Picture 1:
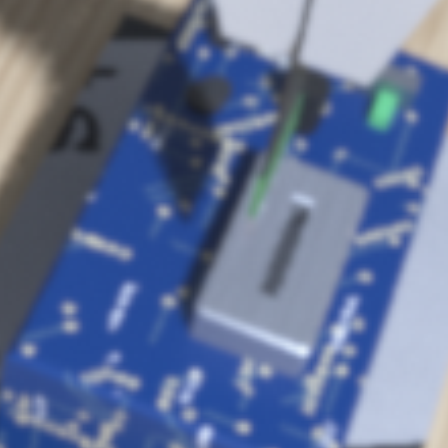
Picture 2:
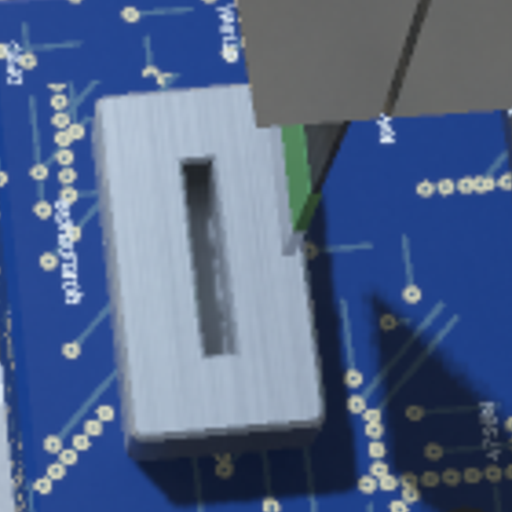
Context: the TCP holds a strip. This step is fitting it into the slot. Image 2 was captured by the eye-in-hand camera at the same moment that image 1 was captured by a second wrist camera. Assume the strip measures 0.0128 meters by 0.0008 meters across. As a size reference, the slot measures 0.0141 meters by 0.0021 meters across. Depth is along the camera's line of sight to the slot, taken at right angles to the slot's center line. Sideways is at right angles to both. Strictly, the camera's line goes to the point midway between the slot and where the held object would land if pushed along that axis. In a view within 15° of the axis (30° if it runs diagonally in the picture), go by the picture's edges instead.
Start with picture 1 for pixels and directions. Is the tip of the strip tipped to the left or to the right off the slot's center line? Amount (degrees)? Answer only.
2.3 deg right
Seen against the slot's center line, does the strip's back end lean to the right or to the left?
Left
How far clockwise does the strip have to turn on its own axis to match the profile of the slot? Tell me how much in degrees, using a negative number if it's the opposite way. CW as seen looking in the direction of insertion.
-0.7
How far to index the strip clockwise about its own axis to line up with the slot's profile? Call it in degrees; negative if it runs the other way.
-0.7
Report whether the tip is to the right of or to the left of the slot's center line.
Left
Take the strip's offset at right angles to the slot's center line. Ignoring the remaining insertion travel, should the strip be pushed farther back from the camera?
Yes.
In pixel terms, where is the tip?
[263, 197]
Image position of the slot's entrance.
[286, 245]
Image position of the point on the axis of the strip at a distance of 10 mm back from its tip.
[281, 134]
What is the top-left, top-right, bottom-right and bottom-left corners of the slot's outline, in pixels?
[295, 197], [312, 203], [276, 296], [258, 288]
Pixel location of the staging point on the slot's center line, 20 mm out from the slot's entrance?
[330, 127]
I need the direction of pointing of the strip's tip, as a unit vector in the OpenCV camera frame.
[-0.05, 0.54, 0.84]
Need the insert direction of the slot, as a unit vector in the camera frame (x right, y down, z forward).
[-0.09, 0.53, 0.84]
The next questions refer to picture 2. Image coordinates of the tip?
[278, 163]
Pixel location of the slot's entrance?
[209, 256]
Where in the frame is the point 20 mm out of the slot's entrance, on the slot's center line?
[239, 134]
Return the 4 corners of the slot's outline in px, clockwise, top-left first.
[182, 162], [212, 159], [235, 352], [205, 354]
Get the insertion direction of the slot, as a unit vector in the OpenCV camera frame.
[0.04, 0.23, 0.97]
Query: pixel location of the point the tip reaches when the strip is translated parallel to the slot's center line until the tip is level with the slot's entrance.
[262, 216]
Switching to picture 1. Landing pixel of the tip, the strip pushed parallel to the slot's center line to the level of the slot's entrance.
[246, 248]
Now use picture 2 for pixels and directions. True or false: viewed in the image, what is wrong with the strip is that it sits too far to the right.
True
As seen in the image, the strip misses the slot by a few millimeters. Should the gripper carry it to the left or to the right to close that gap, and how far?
To the left, 2.8 mm
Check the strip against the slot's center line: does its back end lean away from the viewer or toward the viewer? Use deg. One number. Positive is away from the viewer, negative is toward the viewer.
+0.8
